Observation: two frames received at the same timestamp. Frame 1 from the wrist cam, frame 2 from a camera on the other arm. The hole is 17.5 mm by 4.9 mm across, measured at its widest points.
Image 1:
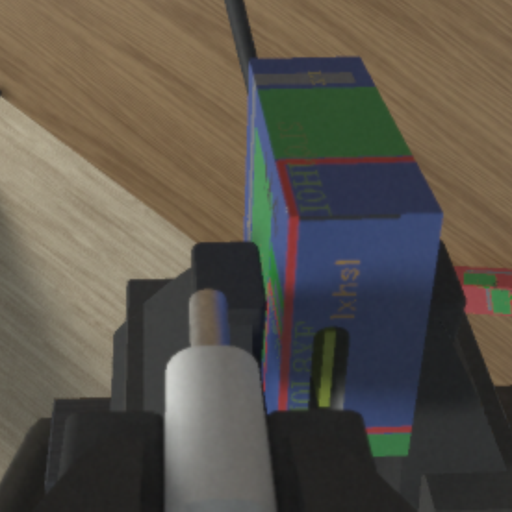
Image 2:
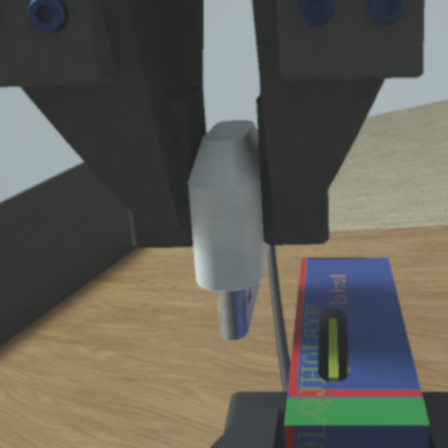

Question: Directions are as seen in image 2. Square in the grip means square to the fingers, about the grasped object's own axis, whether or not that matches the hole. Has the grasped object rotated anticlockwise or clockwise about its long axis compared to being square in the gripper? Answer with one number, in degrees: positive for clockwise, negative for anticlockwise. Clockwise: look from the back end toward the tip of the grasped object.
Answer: 0
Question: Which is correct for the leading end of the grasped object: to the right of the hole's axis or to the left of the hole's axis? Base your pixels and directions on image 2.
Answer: left
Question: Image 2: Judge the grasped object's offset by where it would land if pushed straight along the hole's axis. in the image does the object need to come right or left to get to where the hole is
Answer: right
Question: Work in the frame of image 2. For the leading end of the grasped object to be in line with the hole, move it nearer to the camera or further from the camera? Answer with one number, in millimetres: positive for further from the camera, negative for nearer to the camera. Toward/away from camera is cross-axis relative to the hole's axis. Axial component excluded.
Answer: -9.3
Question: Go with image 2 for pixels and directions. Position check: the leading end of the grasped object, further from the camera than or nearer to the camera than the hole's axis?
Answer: further
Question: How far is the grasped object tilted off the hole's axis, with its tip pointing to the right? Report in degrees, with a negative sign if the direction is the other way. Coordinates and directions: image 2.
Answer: +1
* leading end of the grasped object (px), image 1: (207, 339)
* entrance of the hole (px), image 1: (328, 375)
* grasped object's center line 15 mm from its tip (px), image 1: (213, 451)
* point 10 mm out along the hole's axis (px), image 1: (346, 447)
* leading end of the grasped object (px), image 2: (241, 308)
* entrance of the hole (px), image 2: (333, 341)
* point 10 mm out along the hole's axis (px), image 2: (333, 286)
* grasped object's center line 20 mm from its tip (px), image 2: (234, 204)
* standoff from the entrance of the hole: 0.6 mm
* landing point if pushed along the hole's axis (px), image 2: (241, 311)
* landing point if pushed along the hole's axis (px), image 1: (207, 335)
